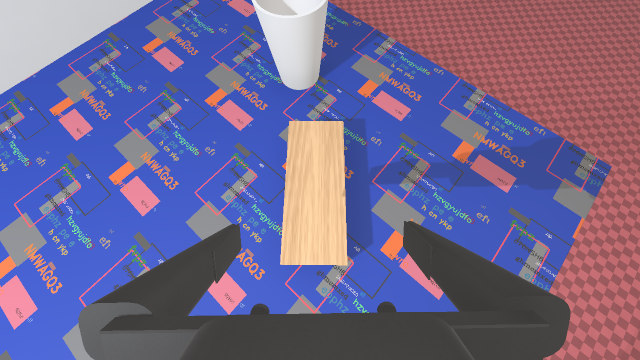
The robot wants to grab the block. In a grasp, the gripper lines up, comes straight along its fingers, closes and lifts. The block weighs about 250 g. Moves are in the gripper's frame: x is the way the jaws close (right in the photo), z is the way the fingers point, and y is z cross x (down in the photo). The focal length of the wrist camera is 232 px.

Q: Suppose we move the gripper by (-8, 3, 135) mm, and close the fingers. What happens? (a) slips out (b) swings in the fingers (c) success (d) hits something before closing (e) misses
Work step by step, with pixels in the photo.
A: Open fingertips: (272, 190) and (355, 189)
Their height above the table: 16 mm
Way in: clear.
The fingers overlap it by 34 mm from their tips.
Width at the pads: 63 mm
Once gripped, the pads press on it head-on.
Weight: about 250 g
Center of mass: (315, 190)
The pads can hold that.
Answer: c

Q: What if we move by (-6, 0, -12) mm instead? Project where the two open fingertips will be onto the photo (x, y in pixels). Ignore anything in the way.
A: (222, 245) and (399, 242)

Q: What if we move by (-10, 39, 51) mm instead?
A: (252, 255) and (367, 253)

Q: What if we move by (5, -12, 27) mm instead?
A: (259, 204) and (398, 202)

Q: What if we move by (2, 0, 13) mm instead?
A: (250, 228) and (399, 225)

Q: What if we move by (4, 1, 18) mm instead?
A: (255, 226) and (399, 223)

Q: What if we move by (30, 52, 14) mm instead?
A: (296, 297) and (435, 295)

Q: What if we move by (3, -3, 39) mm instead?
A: (261, 211) and (389, 209)

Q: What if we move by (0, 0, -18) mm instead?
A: (228, 251) and (415, 248)
